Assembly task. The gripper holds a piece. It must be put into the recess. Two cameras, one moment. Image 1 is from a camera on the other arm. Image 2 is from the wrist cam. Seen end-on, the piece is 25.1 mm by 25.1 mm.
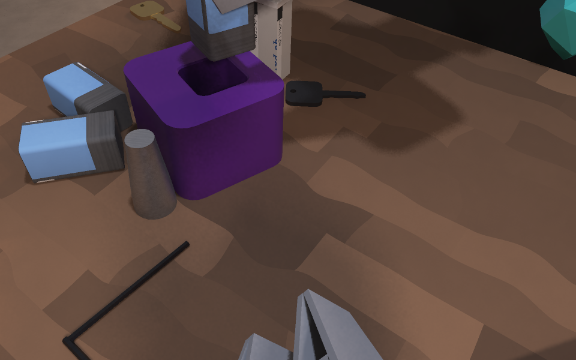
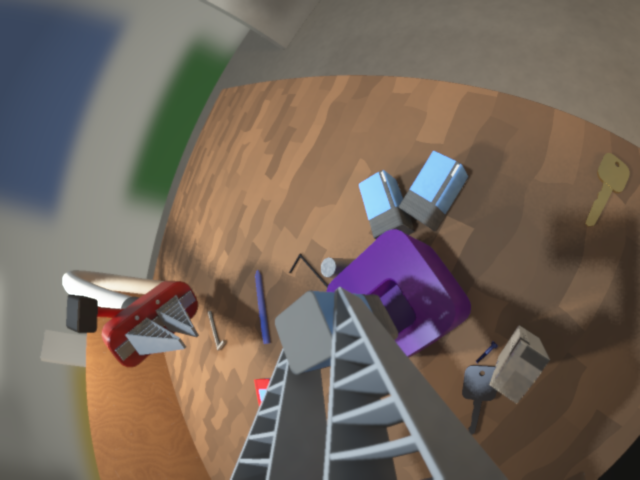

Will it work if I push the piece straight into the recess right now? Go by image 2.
Not yet. Turn the piece 2 degrees counterclockwise, as seen from its back end. Move the piece 6.6 mm up in the image. Then slide it straight in.
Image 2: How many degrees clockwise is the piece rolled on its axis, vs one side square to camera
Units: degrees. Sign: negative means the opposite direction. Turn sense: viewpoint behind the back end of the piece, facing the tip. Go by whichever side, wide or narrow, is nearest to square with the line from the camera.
-21
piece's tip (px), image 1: [223, 44]
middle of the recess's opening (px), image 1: [212, 73]
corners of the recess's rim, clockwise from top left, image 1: [174, 69], [223, 53], [251, 78], [200, 97]
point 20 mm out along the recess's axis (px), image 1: [209, 39]
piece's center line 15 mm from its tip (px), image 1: [220, 16]
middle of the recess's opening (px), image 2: [384, 312]
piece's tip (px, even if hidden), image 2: [369, 326]
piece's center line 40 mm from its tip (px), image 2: [315, 333]
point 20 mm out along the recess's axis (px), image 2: [365, 313]
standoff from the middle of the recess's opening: 16.8 mm
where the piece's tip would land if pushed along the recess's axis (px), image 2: [385, 323]
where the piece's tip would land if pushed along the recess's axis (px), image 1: [225, 73]
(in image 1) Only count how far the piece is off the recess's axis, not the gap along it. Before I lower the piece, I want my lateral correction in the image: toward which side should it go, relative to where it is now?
The left.
